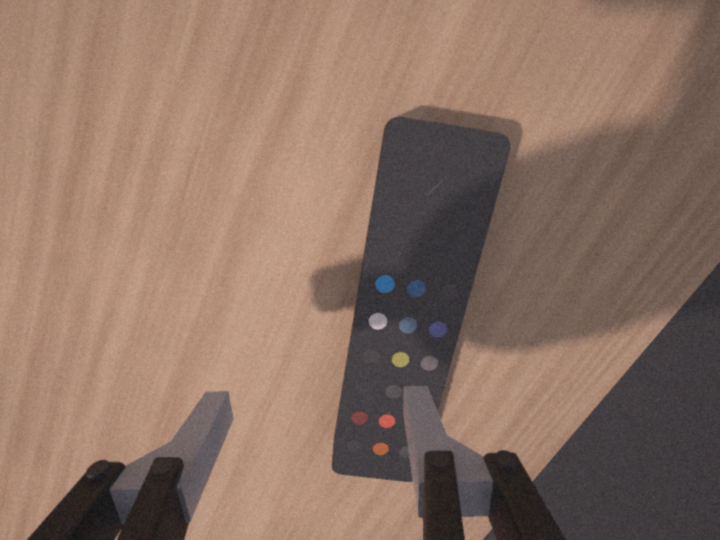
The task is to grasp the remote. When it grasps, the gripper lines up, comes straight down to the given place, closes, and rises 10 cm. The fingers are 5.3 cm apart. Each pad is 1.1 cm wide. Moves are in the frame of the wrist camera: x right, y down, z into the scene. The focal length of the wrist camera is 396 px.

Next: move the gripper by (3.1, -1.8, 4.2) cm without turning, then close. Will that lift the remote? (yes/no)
yes
